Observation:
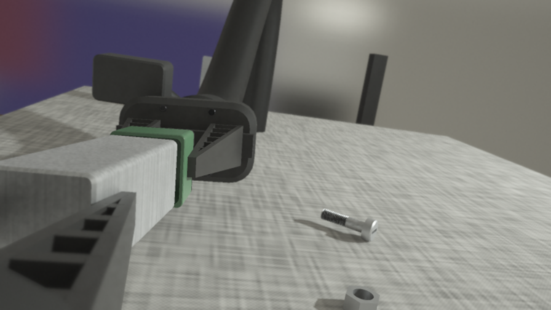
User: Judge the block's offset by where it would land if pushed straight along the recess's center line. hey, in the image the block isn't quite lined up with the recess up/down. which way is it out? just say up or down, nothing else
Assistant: up

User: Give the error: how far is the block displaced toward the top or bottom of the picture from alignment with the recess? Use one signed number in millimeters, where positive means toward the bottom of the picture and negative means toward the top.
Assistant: -2 mm

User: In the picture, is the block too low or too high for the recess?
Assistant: It's too high in the picture.

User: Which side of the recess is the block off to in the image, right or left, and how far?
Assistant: Right, 2 mm

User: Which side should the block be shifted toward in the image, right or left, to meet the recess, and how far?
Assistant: Left, 2 mm

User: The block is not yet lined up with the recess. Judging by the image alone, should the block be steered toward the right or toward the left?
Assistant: Toward the left

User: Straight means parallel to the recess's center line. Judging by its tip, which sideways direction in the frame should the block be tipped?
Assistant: Left

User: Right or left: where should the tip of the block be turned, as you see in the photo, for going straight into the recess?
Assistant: left

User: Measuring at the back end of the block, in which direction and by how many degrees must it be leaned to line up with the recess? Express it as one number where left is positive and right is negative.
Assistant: -3°
